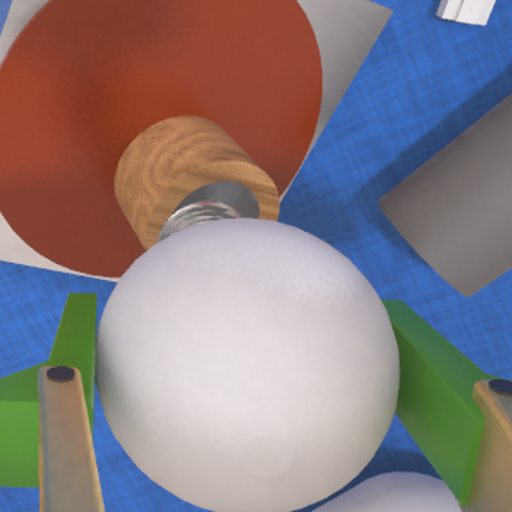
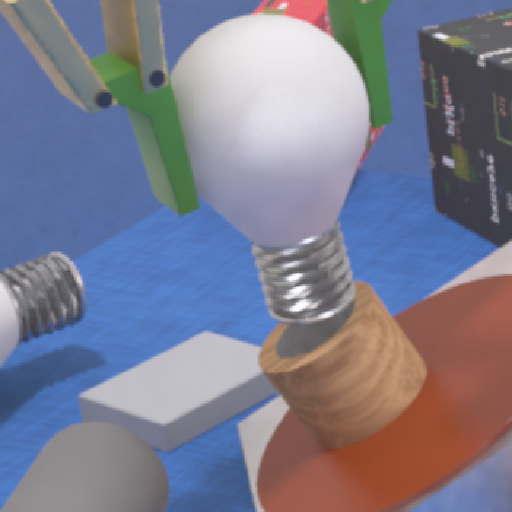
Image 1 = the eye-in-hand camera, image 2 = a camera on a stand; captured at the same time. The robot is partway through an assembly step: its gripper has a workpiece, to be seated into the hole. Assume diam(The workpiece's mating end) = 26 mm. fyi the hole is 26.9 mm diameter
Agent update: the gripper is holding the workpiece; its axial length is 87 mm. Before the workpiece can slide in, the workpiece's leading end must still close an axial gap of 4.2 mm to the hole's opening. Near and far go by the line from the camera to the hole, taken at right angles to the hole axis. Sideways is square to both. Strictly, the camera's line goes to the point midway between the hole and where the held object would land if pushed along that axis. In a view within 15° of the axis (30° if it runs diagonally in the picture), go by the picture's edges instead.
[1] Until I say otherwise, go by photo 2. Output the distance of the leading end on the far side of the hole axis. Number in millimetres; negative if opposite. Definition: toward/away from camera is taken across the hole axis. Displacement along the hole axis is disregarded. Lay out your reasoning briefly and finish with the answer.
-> Photo 2: leading end at [313, 304], hole at [315, 326]
Photo 1: leading end at [204, 243], hole at [213, 224]
Let g be the gap along the axis, d the offset away from photo 2's camera, and s the offset to the right in photo 2
s ≈ 3.2 mm
In photo 2 it looks 5.4 mm out along the axis: 0.92 g + 0.39 d = 5.4
In photo 1 it looks -5.0 mm across the axis (right is positive): -0.78 d - 0.63 s = -5.0
Solving: g = 4.2 mm, d = 3.8 mm
Answer: 3.8
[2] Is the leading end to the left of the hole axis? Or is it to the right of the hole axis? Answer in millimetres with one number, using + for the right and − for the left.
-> 3.2
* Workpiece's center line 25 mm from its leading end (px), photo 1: [216, 285]
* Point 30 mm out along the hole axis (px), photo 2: [256, 245]
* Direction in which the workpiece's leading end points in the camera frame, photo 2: [0.18, 0.90, 0.39]
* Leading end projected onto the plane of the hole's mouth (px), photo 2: [321, 315]
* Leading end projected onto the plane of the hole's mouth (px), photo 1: [197, 235]
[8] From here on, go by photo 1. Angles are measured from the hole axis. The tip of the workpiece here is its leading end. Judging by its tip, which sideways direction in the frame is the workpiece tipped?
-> Right
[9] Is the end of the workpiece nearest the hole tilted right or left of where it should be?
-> right
